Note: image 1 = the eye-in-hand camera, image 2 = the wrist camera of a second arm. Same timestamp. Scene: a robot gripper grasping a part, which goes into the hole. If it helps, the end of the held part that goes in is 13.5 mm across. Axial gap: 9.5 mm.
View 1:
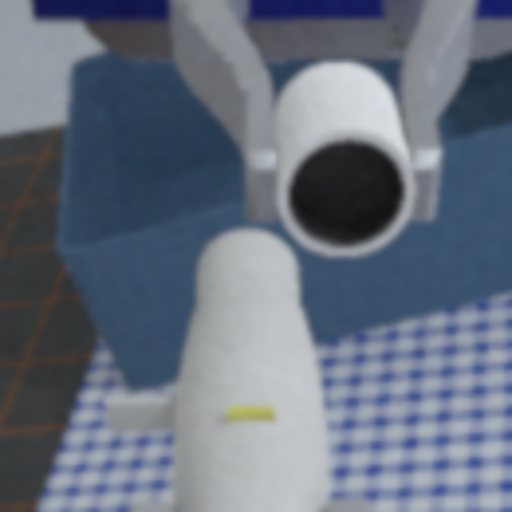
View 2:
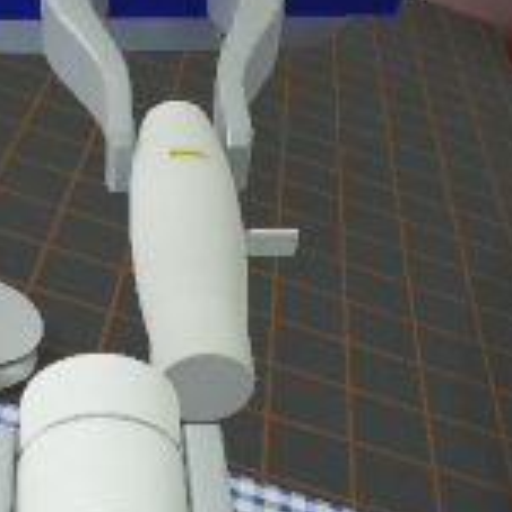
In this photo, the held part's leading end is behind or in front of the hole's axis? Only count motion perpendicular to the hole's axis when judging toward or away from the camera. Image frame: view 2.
Behind
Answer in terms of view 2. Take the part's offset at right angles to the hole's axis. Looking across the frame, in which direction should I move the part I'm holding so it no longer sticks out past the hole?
To the left.
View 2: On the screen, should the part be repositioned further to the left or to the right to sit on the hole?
It should be repositioned further to the left.
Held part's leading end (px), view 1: [247, 272]
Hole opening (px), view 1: [346, 195]
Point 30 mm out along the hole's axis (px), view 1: [364, 314]
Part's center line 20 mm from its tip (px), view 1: [249, 357]
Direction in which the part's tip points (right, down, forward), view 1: [-0.03, -0.68, 0.74]
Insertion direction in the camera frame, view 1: [-0.03, -0.68, 0.74]
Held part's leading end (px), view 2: [204, 388]
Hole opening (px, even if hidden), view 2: [99, 410]
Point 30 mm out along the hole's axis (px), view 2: [97, 255]
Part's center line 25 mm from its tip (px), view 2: [190, 269]
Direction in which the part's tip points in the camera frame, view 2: [0.02, 0.75, -0.66]
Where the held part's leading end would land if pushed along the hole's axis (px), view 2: [210, 442]
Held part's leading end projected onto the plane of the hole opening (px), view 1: [247, 237]
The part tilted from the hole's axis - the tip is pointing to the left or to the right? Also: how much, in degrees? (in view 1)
0°
